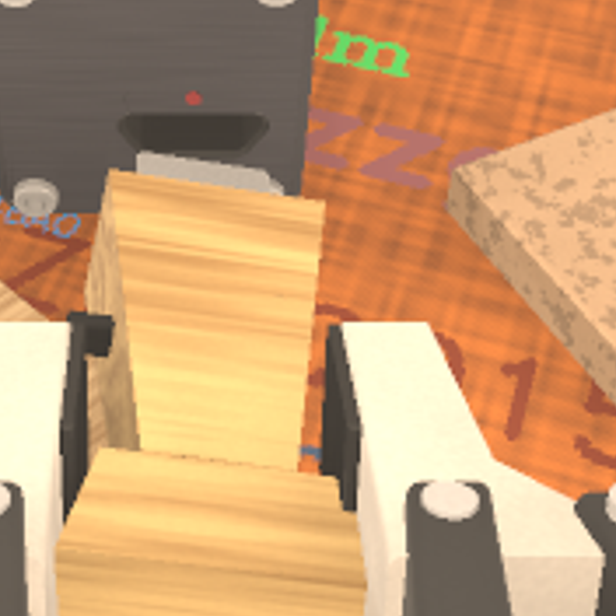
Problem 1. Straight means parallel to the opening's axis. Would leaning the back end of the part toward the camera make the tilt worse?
Yes

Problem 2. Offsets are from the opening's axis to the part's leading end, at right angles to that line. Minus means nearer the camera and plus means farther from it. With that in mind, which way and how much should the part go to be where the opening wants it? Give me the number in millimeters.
+4.8 mm

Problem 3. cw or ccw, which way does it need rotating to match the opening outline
ccw

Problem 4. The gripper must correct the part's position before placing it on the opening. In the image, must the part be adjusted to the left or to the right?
To the left

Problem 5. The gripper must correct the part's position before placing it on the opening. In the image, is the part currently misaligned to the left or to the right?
To the right
